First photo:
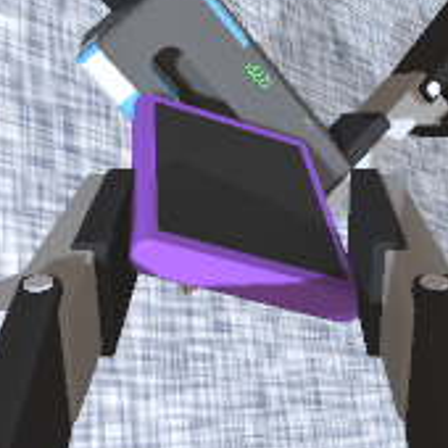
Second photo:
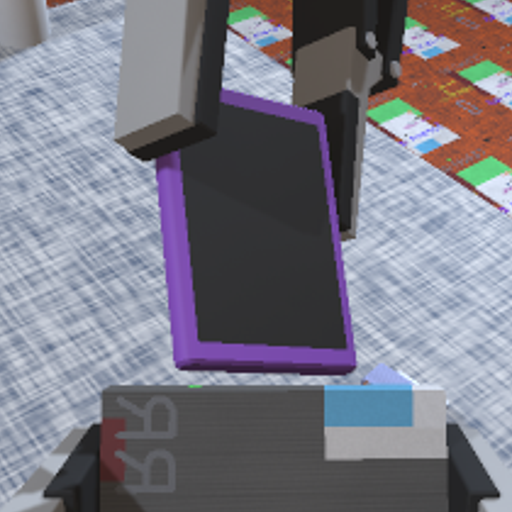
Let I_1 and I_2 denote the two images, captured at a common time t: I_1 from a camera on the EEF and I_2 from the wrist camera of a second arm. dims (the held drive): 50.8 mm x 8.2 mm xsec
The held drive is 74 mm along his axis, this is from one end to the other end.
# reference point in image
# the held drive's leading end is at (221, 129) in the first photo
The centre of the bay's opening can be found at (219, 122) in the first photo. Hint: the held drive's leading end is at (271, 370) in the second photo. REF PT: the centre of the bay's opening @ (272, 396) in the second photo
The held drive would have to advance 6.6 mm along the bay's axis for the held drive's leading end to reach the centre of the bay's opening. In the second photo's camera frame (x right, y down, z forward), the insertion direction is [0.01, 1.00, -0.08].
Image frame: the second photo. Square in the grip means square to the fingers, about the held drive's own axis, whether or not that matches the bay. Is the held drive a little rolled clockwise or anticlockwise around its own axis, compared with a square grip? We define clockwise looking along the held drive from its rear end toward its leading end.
clockwise
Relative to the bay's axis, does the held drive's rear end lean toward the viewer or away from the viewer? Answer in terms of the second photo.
away
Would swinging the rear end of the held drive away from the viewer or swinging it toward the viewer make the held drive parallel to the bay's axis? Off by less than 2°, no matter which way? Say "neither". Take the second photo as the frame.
toward
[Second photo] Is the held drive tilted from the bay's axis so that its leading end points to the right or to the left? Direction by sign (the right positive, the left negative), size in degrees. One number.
6
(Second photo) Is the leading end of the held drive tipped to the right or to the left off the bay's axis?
right
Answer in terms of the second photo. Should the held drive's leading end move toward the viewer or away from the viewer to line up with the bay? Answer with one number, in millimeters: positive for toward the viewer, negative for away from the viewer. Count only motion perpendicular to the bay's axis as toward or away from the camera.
-0.1
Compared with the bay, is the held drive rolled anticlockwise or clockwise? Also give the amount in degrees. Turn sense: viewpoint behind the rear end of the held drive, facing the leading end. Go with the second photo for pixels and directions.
anticlockwise, 30°
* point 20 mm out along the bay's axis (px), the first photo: (225, 144)
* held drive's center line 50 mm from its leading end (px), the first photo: (239, 224)
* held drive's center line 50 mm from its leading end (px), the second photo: (250, 184)
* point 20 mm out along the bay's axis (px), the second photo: (271, 317)
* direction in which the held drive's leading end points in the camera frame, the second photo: [0.12, 0.98, -0.16]
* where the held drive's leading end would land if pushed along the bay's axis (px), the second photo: (271, 396)
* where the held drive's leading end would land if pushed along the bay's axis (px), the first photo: (220, 122)
